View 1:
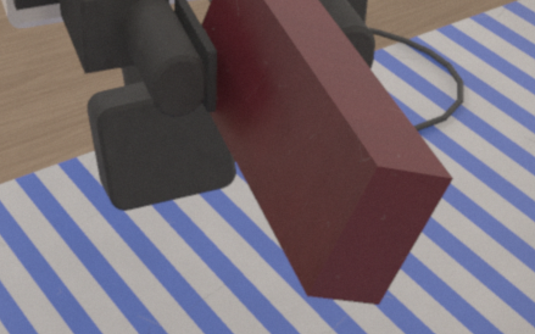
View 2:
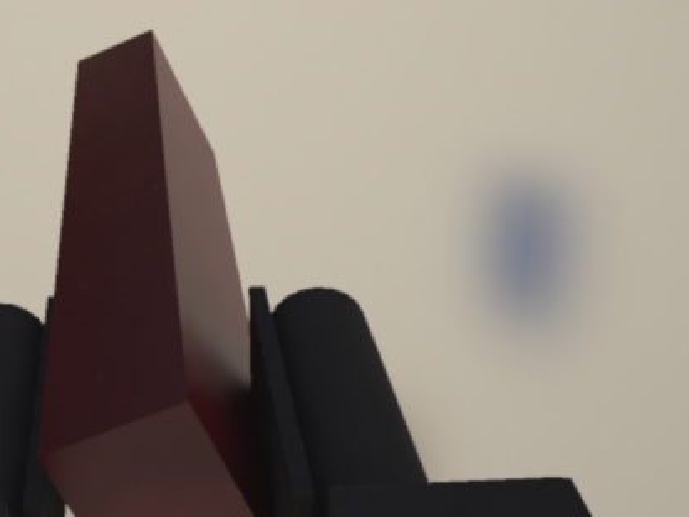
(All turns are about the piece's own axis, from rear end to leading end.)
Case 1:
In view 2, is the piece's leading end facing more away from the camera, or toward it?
away
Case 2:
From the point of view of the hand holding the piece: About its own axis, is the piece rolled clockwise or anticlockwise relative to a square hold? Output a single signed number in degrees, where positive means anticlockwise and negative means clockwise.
22
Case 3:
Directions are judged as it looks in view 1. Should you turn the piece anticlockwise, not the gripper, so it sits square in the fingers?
yes
